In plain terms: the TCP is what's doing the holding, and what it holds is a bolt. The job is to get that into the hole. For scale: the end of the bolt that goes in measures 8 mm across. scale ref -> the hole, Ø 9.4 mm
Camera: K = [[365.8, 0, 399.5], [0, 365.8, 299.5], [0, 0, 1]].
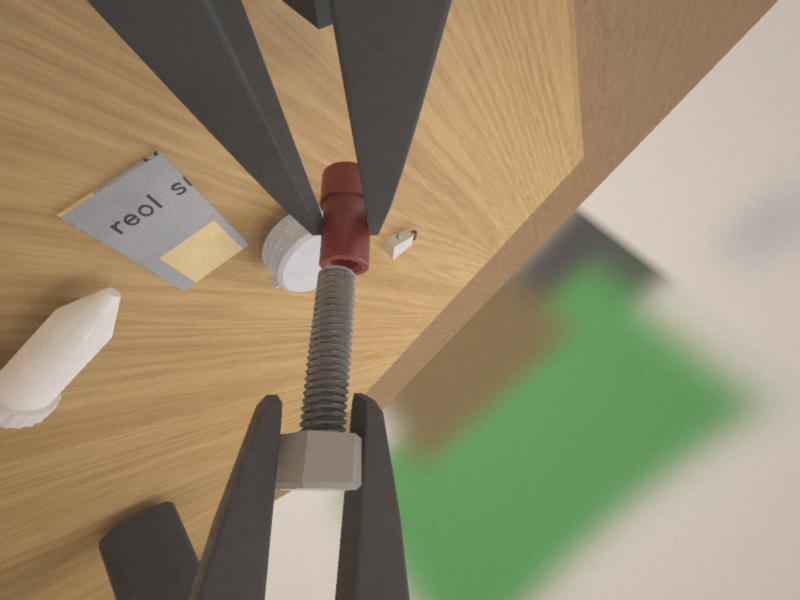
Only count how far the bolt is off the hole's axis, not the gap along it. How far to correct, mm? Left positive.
-1.6 mm
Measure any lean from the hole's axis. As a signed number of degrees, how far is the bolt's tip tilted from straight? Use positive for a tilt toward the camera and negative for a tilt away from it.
-10°
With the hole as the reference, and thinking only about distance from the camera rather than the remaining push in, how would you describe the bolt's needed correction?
Further from the camera
